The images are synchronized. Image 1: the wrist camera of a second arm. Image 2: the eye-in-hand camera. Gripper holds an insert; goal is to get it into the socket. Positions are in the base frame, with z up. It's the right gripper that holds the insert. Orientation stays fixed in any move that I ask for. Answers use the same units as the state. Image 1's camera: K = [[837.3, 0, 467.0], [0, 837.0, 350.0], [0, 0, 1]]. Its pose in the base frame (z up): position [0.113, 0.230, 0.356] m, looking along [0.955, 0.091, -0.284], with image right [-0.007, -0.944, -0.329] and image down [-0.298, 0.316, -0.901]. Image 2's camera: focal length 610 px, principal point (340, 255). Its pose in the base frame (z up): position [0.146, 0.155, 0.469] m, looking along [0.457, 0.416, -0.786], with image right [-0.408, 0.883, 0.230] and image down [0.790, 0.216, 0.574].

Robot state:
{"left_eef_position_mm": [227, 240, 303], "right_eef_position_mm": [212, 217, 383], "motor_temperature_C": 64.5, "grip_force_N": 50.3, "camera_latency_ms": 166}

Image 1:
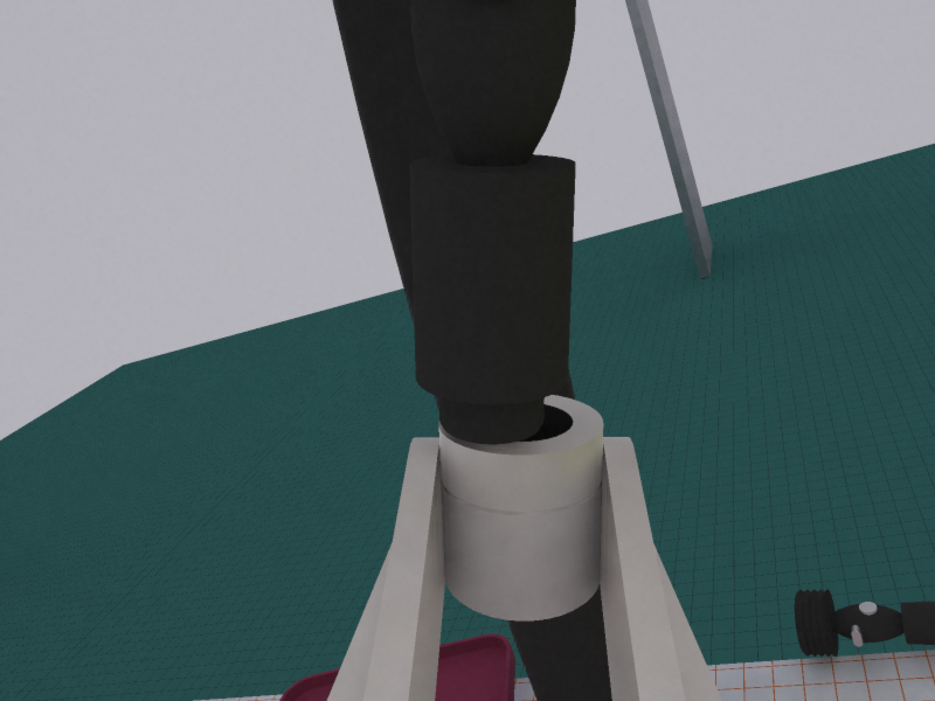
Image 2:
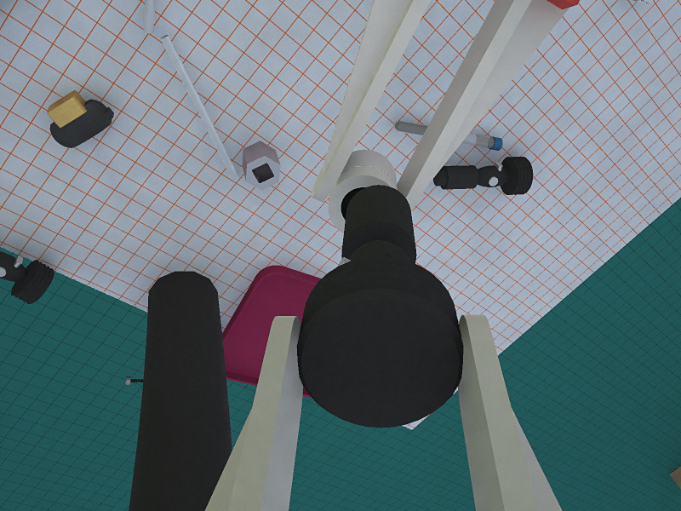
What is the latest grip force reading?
50.3 N
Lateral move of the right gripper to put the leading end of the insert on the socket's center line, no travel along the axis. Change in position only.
[3, -4, -1]
